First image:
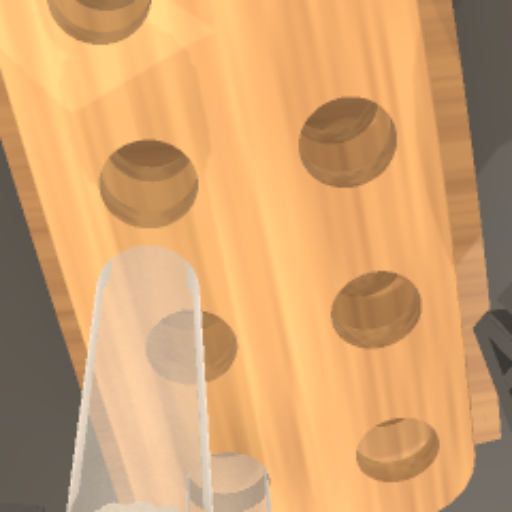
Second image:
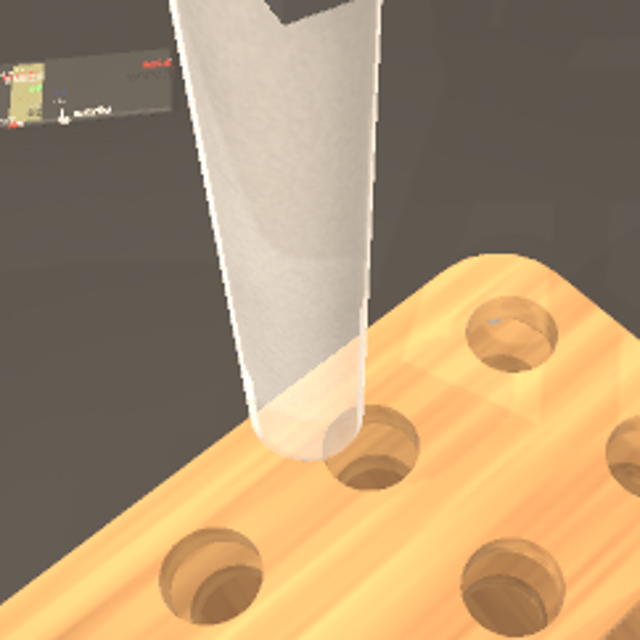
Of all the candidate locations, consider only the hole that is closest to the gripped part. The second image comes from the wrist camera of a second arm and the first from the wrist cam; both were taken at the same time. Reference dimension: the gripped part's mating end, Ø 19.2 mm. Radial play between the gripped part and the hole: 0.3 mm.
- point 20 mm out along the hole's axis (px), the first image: x=146, y=233
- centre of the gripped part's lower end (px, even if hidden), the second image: x=307, y=415
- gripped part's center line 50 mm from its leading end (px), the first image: x=142, y=436
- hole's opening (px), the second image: x=370, y=446
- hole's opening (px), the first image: x=148, y=185

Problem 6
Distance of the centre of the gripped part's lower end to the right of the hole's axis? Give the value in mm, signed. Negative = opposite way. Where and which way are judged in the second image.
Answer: -11
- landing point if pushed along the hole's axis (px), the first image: x=149, y=234

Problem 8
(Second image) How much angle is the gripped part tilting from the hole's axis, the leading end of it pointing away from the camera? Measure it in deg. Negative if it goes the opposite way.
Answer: -2

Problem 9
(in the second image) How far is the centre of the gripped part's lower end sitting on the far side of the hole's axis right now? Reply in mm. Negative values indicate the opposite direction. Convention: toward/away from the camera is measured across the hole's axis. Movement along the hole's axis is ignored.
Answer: -4

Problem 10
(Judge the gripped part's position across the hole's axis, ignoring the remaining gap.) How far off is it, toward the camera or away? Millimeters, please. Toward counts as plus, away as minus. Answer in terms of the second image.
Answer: +4 mm
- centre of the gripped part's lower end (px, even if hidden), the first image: x=148, y=289
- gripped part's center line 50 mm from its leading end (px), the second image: x=289, y=167
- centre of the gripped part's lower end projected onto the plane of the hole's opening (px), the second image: x=322, y=472

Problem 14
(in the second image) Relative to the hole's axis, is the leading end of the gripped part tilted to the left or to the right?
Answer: left

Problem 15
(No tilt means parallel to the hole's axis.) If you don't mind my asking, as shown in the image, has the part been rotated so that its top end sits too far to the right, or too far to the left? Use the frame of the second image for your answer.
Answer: Its top end sits 6° too far to the right.
